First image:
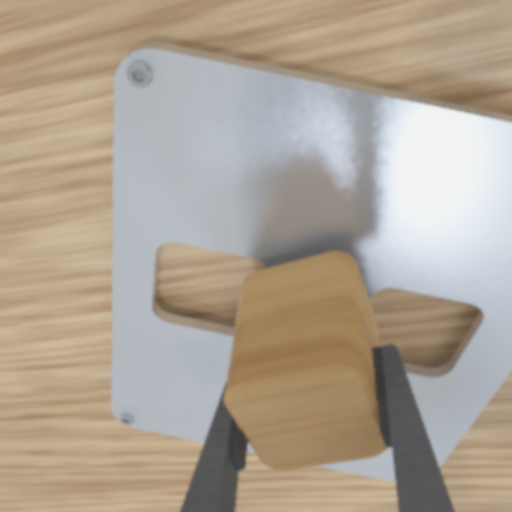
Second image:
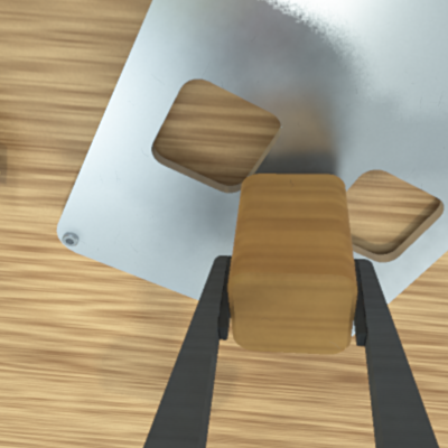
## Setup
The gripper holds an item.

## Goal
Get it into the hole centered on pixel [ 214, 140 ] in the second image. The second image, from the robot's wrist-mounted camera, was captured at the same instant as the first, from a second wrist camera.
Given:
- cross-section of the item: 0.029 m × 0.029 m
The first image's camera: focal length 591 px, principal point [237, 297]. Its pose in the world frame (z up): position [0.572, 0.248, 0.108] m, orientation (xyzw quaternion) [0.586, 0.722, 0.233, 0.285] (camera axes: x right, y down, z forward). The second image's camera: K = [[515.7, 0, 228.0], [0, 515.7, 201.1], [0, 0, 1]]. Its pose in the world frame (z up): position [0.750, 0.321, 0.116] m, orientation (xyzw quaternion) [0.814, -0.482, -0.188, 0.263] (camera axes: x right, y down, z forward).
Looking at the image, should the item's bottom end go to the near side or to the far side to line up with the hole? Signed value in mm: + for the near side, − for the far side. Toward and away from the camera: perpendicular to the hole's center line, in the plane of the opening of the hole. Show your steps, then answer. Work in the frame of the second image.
The second image: leading end at [292, 211], hole at [214, 140]
The first image: leading end at [310, 303], hole at [412, 335]
Let g be the gap along the axis, d the offset away from the second image's camera, and s the offset to the right in the second image
s ≈ 22.5 mm
In the second image it looks 17.2 mm out along the axis: 0.52 g + 0.85 d - 0.13 s = 17.2
In the first image it looks -10.3 mm out along the axis: 0.72 g - 0.69 d + 0.05 s = -10.3
Solving: g = 4.3 mm, d = 21.0 mm
Final answer: 21.0
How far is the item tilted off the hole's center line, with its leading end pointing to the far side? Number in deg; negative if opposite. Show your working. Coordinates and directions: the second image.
If it were straight, the item would be seen about 39° from end-on
It's seen about 41° from end-on
Its tail end leans 41 - 39 = 2° to the far side, so its leading end points to the near side
Final answer: -2
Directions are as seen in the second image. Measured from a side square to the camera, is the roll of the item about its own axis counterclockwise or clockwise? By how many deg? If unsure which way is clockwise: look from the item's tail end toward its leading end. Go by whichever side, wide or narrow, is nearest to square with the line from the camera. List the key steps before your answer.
Across its leading end, its midline runs from [247, 210] to [338, 212]
Square to the camera, that would run from [247, 210] to [338, 212]
So it's rolled about 0°
Final answer: 0°
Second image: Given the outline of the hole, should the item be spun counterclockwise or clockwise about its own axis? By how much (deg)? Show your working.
Across its leading end, its midline runs from [247, 210] to [338, 212]
Matched to the hole, that would run from [252, 192] to [330, 229]
So it's rolled about 32° counterclockwise
Final answer: 32° clockwise
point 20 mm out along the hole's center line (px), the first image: [419, 394]
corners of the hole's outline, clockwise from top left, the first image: [375, 283], [491, 307], [445, 380], [343, 359]
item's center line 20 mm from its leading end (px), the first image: [309, 359]
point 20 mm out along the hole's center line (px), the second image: [208, 182]
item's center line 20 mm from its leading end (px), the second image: [291, 260]
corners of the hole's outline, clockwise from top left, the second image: [189, 71], [289, 122], [236, 198], [145, 157]
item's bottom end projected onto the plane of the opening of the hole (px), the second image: [291, 202]
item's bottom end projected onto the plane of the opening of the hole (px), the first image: [310, 291]
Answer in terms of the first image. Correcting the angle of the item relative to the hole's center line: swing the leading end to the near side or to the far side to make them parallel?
near side
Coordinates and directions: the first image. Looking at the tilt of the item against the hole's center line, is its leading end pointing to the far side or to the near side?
far side
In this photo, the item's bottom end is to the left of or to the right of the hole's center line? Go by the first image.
left
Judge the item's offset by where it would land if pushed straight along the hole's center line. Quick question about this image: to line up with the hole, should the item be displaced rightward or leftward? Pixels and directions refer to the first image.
It should be displaced rightward.
